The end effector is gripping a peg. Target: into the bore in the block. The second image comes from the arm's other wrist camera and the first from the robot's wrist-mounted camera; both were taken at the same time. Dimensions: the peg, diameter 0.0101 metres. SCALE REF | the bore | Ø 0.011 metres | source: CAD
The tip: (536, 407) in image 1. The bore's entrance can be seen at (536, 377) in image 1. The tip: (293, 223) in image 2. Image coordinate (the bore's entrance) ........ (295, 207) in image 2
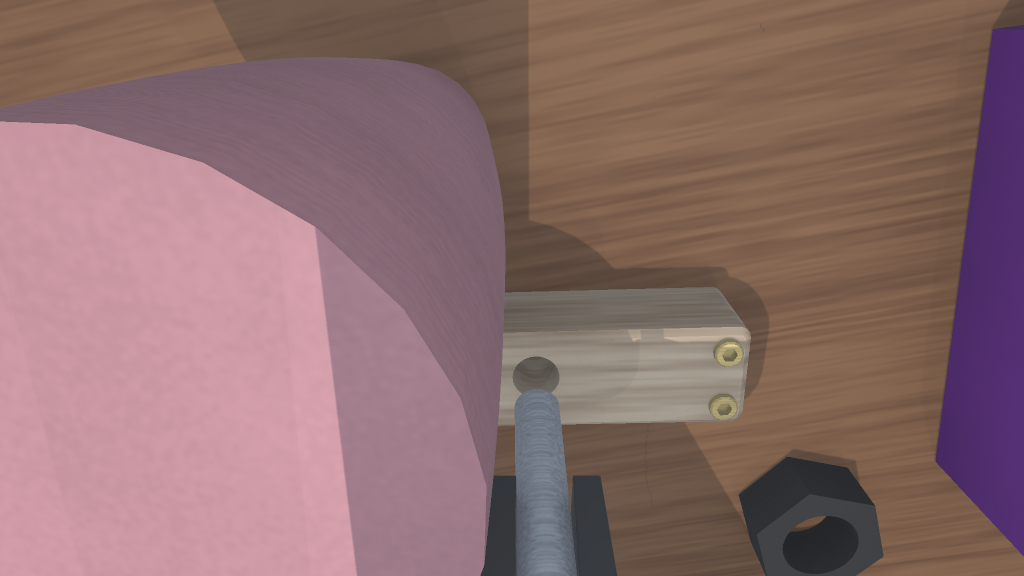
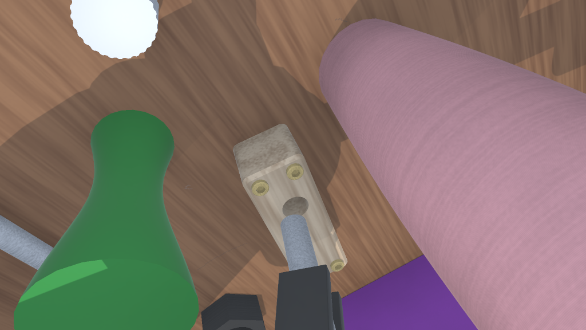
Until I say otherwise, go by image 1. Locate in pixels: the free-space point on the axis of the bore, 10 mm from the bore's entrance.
(537, 399)
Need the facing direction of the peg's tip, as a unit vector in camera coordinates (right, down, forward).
[0.00, -0.48, 0.88]
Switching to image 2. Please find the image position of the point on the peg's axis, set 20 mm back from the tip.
(303, 265)
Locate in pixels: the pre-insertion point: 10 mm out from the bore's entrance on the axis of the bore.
(302, 224)
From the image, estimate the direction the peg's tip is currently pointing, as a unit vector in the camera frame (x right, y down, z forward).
[-0.16, -0.60, 0.78]
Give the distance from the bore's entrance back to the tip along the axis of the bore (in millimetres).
7.9 mm
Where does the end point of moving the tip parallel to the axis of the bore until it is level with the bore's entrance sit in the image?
(288, 211)
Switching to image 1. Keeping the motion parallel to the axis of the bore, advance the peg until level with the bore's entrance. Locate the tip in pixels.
(536, 389)
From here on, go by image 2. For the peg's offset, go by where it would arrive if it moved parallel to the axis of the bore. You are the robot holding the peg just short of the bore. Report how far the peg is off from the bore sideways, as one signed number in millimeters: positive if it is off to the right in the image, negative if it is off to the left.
-3.3 mm
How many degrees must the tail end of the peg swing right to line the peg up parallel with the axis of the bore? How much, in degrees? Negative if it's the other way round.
6
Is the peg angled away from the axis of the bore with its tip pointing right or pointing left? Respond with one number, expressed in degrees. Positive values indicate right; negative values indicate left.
6
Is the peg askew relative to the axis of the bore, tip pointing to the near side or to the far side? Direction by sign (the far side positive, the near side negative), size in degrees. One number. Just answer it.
-1
